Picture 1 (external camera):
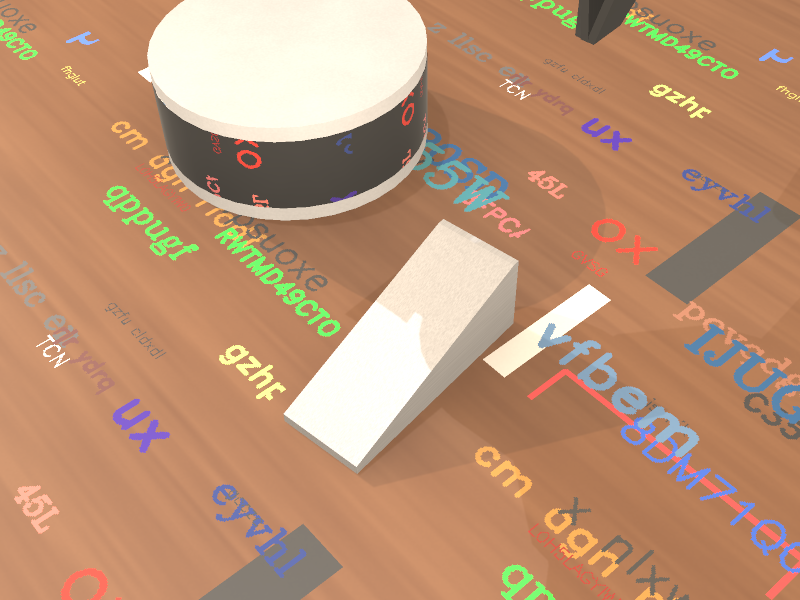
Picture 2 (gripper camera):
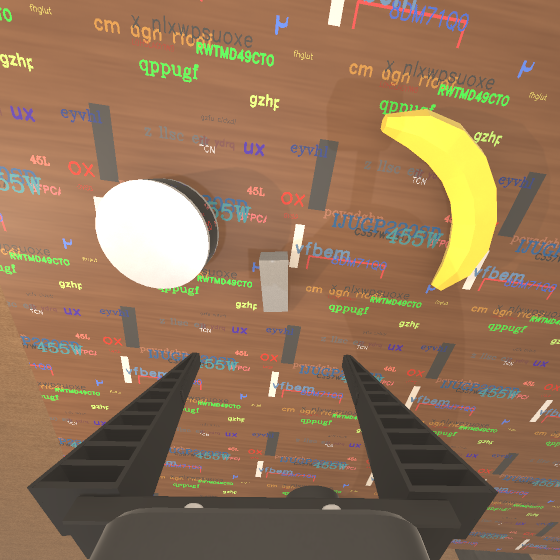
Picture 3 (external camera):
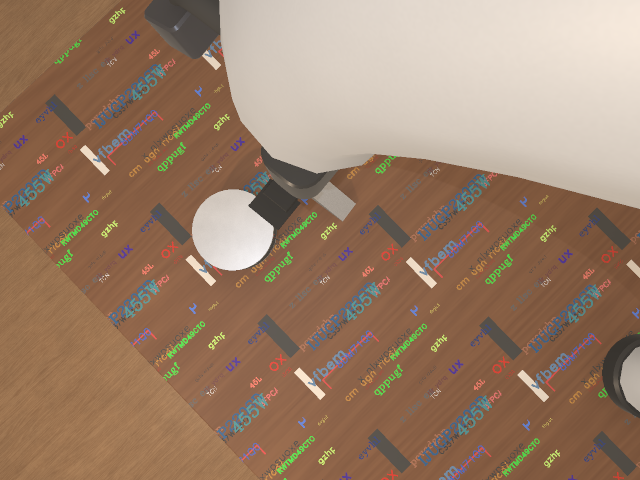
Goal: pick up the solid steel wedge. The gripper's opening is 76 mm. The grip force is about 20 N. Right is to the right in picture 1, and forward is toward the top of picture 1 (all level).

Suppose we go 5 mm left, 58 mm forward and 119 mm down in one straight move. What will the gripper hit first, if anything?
The can
